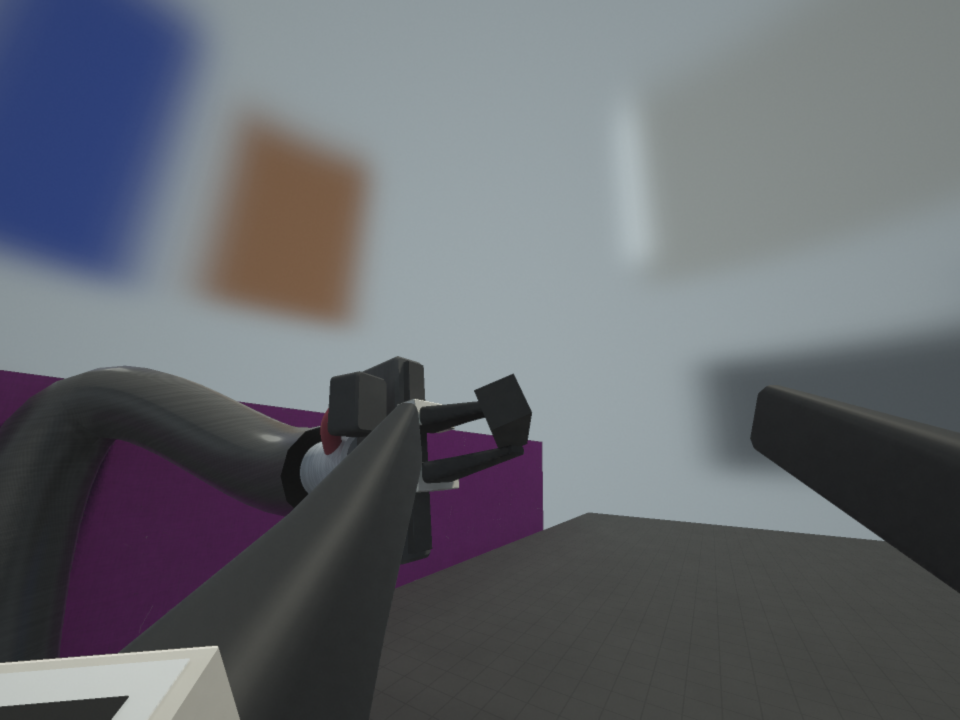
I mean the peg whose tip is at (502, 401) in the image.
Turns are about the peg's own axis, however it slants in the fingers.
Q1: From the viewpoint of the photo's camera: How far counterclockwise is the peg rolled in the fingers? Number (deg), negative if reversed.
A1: 16.5
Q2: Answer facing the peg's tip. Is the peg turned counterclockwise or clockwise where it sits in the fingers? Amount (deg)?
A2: Counterclockwise, 16.5 deg
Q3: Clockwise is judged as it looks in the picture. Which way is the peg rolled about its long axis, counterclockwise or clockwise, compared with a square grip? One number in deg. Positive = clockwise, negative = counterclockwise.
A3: -16.5
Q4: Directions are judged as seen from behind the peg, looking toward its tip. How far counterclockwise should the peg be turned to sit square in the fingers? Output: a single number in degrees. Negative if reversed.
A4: 16.5
